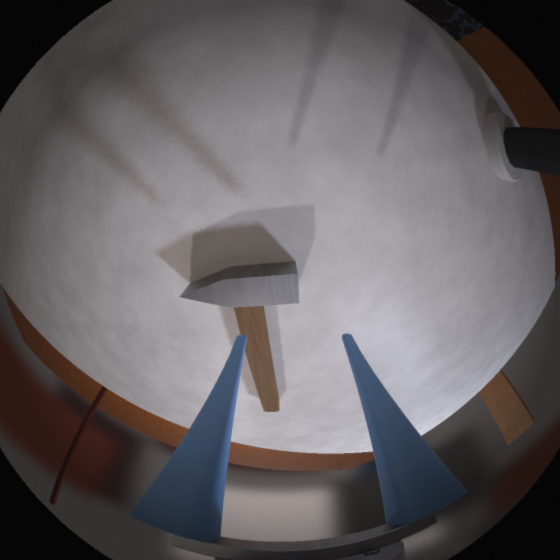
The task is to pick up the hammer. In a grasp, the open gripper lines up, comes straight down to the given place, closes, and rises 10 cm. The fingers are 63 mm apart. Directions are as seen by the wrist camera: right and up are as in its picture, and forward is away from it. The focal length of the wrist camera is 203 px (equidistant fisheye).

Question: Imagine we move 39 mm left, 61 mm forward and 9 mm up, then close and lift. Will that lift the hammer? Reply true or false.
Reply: true

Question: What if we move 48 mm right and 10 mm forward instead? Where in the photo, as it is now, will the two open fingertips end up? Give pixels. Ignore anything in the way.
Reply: (317, 333) and (394, 328)

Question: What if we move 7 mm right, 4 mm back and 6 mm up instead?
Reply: (256, 330) and (354, 328)

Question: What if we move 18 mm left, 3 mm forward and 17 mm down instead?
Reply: (222, 358) and (313, 359)

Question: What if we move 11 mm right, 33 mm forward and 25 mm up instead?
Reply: (265, 295) and (343, 295)
